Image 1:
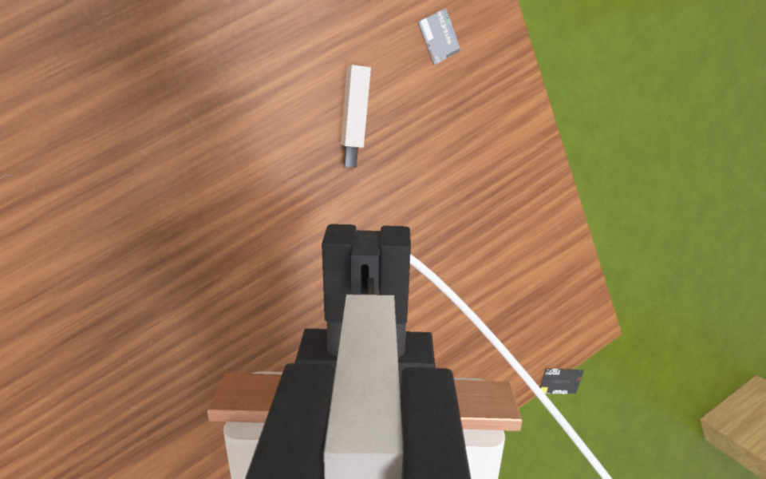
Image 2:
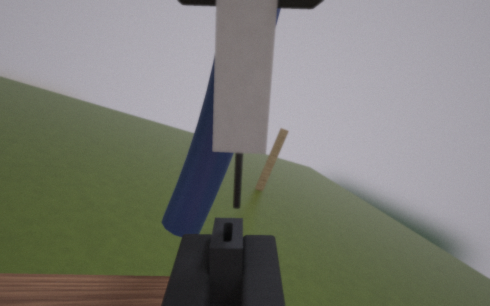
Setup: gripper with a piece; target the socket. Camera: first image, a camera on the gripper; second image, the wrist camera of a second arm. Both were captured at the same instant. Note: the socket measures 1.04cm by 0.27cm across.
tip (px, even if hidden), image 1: (370, 291)
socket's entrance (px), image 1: (364, 279)
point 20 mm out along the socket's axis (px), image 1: (360, 310)
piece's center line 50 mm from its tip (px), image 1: (366, 402)
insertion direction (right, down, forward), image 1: [0.01, -0.36, 0.93]
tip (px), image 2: (236, 201)
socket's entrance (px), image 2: (227, 231)
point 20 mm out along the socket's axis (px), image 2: (228, 163)
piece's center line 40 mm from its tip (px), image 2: (244, 44)
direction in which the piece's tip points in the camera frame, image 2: [-0.06, 0.96, 0.28]
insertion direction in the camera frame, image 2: [-0.03, 0.96, 0.29]
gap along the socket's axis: 9 mm
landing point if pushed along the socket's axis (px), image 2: (236, 231)
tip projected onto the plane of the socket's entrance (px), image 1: (372, 278)

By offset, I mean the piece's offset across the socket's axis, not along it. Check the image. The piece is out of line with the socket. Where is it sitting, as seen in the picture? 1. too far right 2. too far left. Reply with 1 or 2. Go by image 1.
1

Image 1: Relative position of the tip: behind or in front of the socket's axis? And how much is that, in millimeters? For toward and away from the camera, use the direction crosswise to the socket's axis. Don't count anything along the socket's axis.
in front, 1 mm

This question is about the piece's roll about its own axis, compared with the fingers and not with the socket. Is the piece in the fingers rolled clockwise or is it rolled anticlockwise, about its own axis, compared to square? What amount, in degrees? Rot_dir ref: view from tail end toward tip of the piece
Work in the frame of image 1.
0.0°
